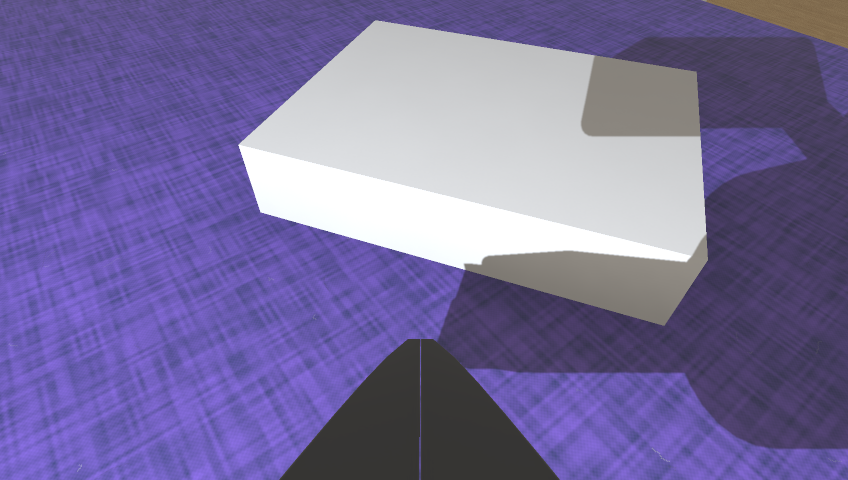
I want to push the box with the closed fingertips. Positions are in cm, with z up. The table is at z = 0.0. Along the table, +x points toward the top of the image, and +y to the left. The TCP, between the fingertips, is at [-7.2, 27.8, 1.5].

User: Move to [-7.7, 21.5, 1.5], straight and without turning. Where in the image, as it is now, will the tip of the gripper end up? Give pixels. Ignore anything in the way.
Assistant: [635, 373]

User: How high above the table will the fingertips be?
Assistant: 1.5 cm

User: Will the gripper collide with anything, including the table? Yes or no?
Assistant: No

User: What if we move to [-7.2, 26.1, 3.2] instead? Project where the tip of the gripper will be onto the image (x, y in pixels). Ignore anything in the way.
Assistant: [484, 325]
